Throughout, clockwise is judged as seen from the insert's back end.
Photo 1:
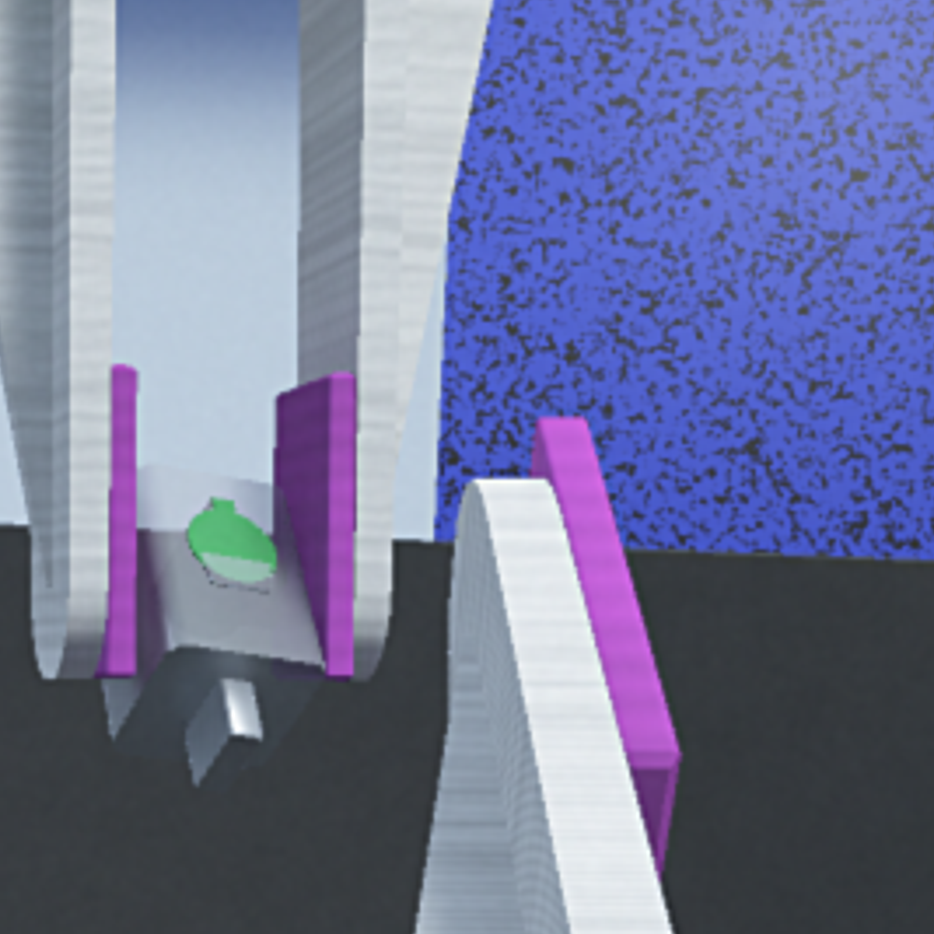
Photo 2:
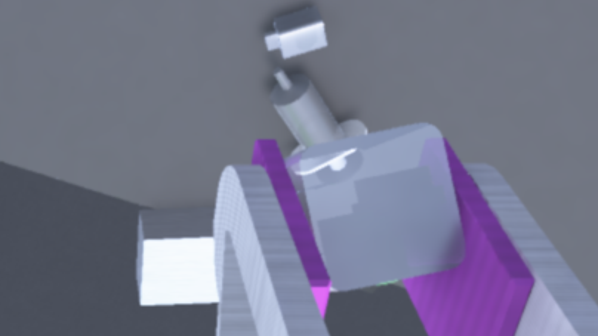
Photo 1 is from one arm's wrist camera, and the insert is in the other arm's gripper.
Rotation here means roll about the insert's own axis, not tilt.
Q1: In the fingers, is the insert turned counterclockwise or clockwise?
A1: Counterclockwise

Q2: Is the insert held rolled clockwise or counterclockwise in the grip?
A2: Counterclockwise

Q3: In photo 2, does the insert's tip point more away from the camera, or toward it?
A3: Away
